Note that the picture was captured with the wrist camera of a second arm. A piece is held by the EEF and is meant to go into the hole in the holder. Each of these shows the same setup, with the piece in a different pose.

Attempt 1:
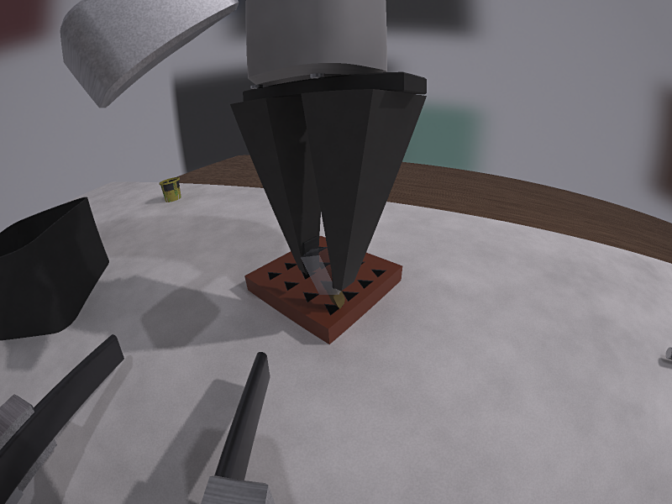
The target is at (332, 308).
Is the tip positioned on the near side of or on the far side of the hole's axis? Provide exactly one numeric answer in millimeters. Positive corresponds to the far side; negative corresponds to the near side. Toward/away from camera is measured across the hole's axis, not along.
0.2
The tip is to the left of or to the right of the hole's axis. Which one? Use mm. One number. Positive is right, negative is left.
4.1
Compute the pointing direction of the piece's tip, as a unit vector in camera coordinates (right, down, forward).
[0.38, 0.86, 0.35]

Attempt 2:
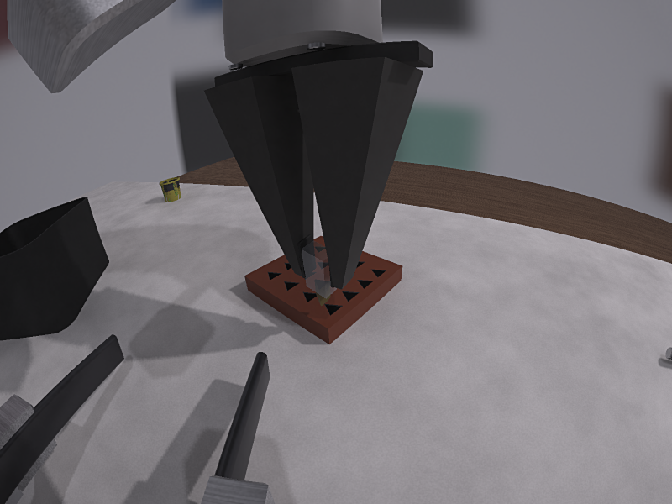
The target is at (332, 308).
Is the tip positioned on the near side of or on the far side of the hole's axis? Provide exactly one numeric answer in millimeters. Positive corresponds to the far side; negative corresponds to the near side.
-4.2
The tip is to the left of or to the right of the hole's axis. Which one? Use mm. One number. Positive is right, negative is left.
-4.8
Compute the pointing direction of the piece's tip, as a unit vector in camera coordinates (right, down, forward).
[0.02, 0.77, 0.63]

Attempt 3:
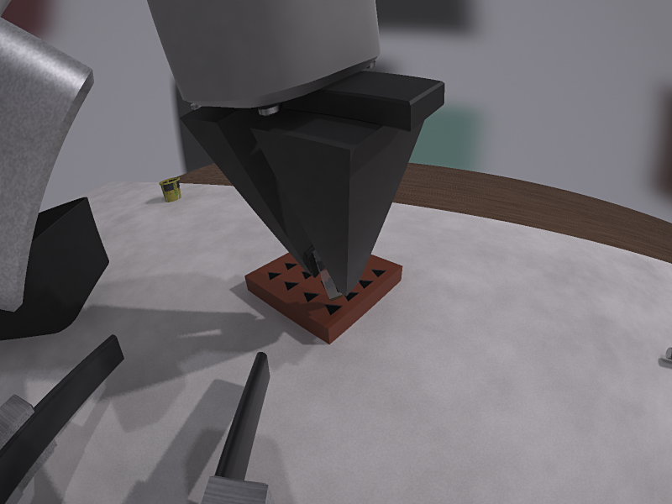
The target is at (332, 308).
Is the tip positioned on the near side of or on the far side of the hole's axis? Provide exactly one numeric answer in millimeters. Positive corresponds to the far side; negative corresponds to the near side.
2.4
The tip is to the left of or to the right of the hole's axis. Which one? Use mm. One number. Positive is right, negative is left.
2.0
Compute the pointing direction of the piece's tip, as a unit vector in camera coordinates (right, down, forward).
[0.14, 0.64, 0.76]

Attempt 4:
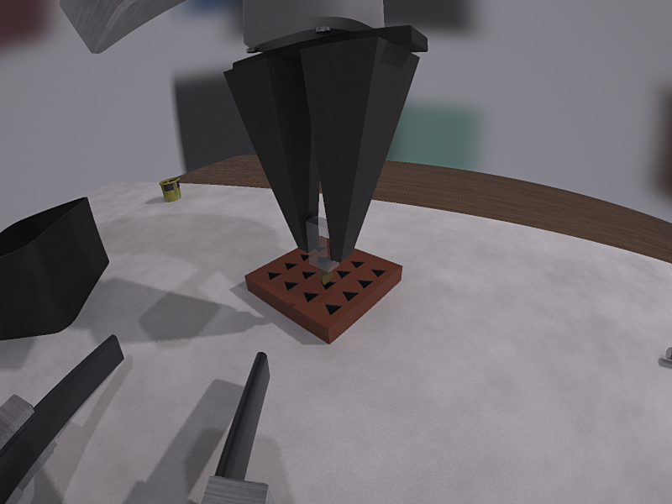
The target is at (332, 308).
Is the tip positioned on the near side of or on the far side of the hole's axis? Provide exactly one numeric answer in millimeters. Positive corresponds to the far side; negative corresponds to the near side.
2.6
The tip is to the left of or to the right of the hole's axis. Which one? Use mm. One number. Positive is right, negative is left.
-3.1
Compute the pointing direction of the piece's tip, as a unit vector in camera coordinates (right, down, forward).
[0.02, 0.86, 0.50]

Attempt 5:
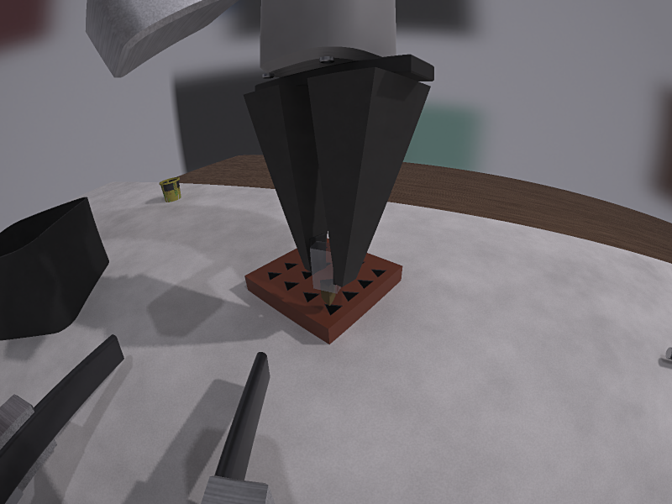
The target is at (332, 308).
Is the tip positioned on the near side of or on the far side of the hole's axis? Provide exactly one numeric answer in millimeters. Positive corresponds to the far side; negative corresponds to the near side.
-0.5
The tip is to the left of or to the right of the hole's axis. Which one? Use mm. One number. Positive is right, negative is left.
-1.6
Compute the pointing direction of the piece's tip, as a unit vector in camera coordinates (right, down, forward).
[0.03, 0.87, 0.49]

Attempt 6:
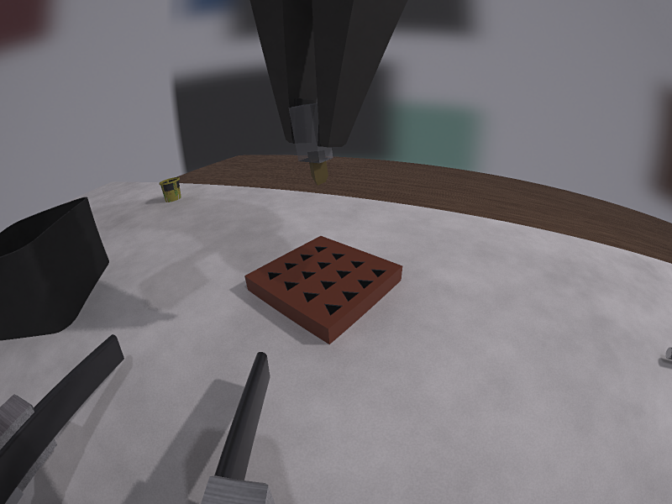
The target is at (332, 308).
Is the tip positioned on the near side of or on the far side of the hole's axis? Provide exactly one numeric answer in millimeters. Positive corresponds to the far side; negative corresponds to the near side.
1.0
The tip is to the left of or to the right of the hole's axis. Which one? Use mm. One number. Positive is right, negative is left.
-2.9
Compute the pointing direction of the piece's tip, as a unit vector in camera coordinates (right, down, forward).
[0.13, 0.83, 0.54]

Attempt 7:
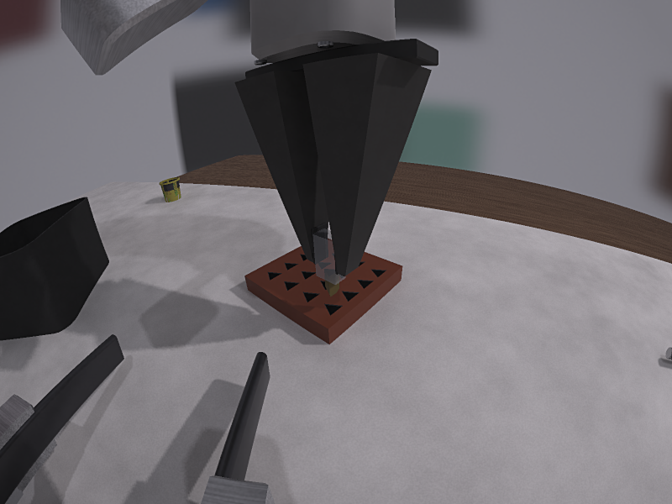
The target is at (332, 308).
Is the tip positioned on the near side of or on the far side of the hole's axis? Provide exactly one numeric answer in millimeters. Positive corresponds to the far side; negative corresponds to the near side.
0.0
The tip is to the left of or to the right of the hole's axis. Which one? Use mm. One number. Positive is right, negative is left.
0.0
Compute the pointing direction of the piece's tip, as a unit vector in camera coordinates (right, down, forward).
[0.03, 0.87, 0.49]

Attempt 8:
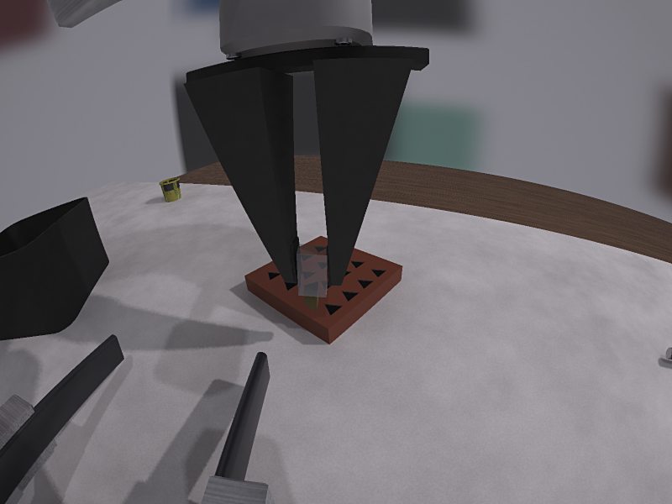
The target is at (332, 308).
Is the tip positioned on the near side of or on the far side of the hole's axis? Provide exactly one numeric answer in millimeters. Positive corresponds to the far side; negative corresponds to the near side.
-9.1
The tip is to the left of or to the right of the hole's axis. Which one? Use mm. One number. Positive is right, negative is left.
-9.6
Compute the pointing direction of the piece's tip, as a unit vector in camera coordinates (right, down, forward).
[-0.04, 0.84, 0.54]
